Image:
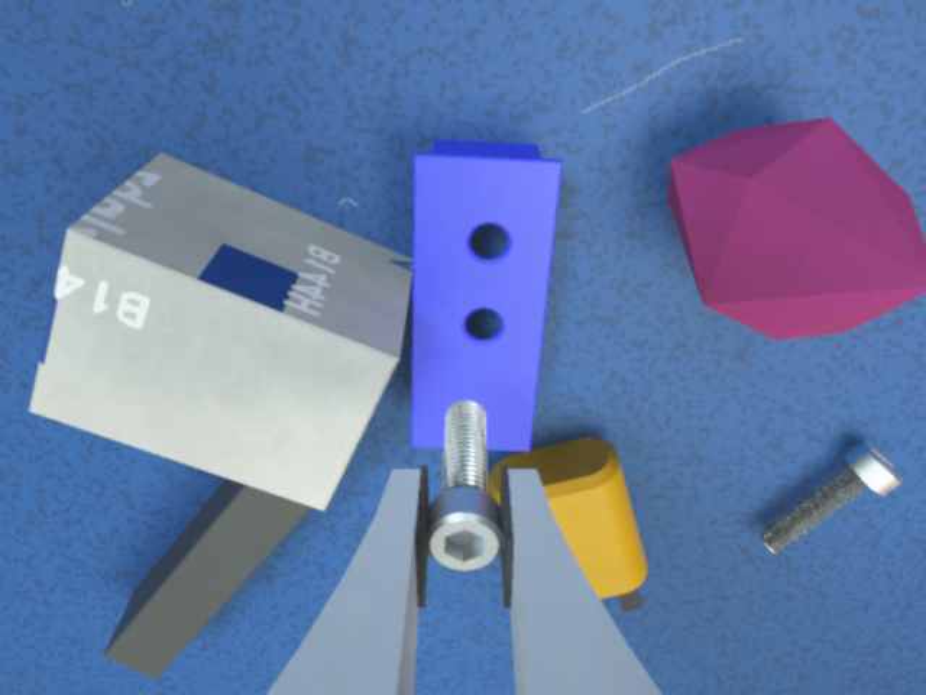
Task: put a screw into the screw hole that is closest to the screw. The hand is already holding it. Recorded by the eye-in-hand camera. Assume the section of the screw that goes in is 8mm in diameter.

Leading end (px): [465, 415]
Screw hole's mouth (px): [483, 326]
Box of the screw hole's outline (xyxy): [464, 310, 502, 342]
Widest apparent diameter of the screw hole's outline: 37 px
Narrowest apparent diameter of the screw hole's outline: 32 px
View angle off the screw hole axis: 29°
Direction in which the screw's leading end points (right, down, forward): [0.01, -0.51, 0.86]
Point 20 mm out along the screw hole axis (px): [485, 372]
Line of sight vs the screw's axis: 36°
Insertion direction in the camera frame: [0.00, -0.51, 0.86]
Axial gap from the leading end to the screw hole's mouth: 33 mm
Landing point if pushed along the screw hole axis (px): [465, 334]

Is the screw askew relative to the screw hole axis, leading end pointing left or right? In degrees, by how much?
0°

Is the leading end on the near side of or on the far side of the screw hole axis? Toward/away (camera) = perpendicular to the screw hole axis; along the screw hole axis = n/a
Far side
